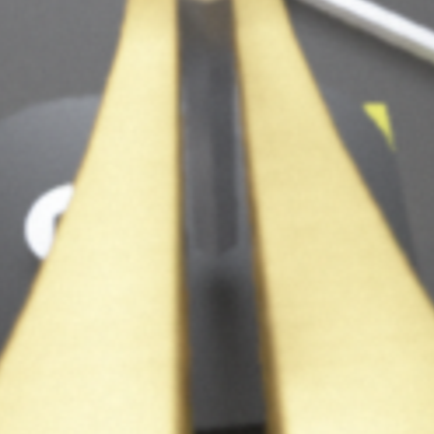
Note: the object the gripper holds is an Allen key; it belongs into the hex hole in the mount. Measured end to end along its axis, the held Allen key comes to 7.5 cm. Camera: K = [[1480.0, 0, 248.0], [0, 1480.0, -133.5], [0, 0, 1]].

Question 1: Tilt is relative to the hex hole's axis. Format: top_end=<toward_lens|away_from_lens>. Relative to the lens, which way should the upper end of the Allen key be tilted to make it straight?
top_end=away_from_lens

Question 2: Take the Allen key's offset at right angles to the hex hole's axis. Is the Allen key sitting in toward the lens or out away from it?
in

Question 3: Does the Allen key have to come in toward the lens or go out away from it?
out

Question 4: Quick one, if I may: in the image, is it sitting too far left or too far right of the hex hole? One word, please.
right

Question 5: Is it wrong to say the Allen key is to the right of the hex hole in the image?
No

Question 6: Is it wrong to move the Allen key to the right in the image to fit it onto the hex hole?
Yes
